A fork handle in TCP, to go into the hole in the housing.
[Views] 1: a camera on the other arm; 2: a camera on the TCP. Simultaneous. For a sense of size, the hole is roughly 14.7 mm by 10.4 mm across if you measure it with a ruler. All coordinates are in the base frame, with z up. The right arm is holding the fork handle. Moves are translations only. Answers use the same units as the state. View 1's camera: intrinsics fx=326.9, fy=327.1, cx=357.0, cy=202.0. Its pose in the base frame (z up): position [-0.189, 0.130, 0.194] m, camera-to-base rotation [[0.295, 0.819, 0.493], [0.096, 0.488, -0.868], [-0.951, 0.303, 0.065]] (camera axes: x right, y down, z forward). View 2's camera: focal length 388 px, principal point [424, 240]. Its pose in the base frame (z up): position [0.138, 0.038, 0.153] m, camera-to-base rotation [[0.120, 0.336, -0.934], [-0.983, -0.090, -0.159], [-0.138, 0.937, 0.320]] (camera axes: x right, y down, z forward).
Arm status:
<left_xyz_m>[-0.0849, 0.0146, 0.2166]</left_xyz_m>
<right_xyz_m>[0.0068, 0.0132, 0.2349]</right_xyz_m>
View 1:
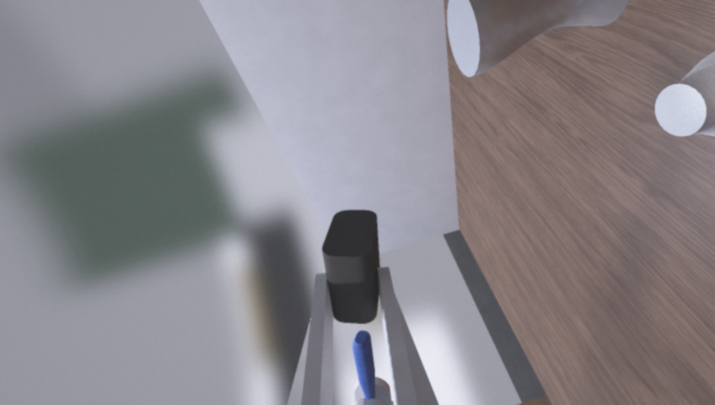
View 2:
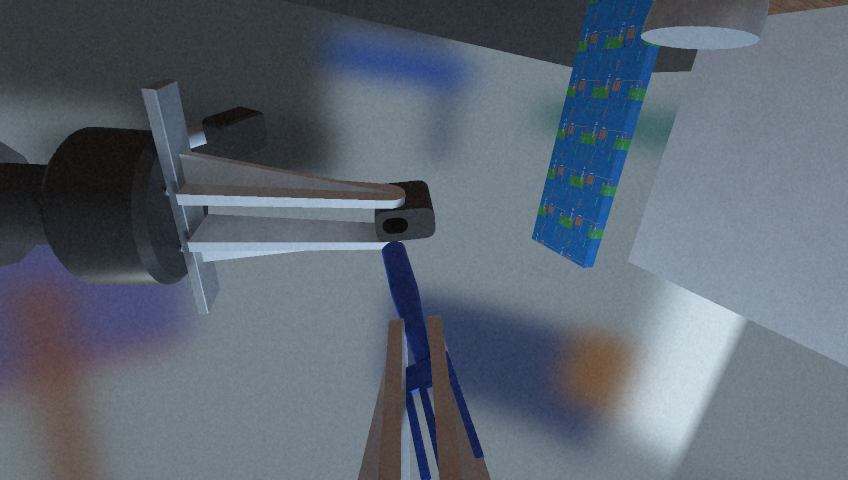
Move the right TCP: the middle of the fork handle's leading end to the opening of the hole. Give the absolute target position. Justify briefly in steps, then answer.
Now at [0.0068, 0.0132, 0.2349]
Move by [-0.0203, -0.0022, -0.0047]
x: 0.0068 - 0.0203 = -0.0135
y: 0.0132 - 0.0022 = 0.0110
z: 0.2349 - 0.0047 = 0.2302
Final answer: [-0.0135, 0.0110, 0.2302]
